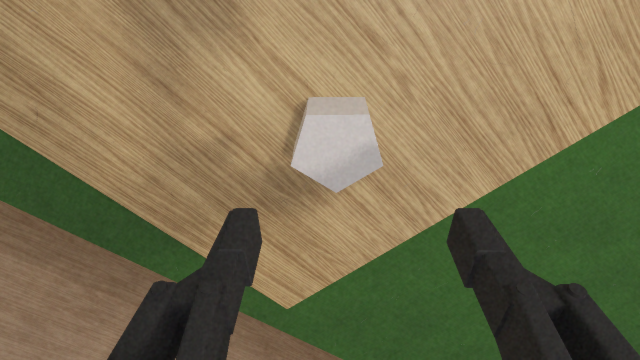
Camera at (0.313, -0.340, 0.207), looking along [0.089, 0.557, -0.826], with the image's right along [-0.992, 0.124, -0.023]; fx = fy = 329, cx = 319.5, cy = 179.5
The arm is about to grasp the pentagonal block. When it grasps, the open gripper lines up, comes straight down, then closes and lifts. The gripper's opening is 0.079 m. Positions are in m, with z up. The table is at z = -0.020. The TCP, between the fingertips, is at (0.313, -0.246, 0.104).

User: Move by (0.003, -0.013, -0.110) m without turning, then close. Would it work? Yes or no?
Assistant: Yes
